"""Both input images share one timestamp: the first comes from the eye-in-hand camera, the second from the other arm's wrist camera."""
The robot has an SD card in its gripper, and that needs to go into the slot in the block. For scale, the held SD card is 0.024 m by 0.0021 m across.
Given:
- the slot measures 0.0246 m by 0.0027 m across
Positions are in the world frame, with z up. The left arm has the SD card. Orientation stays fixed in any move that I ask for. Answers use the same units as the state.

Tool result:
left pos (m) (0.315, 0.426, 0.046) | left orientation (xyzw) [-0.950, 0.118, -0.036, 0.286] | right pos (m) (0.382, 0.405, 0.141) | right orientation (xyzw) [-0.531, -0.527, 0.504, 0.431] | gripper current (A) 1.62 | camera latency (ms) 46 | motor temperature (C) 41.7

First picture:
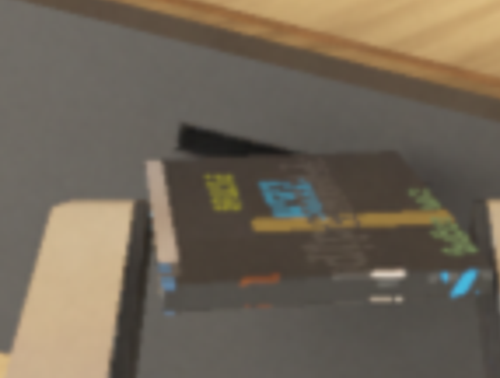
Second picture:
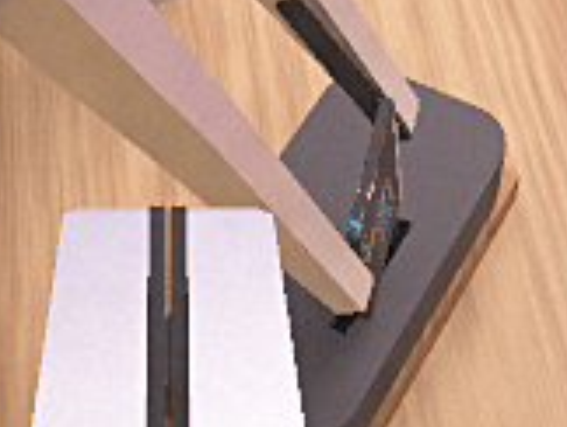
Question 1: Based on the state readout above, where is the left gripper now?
(0.315, 0.426, 0.046)
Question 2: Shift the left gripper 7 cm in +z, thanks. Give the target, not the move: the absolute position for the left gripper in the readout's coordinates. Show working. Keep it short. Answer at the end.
Now at (0.315, 0.426, 0.046)
Move by (0.000, 0.000, 0.070)
x: 0.315 + 0.000 = 0.315
y: 0.426 + 0.000 = 0.426
z: 0.046 + 0.070 = 0.116
Answer: (0.315, 0.426, 0.116)
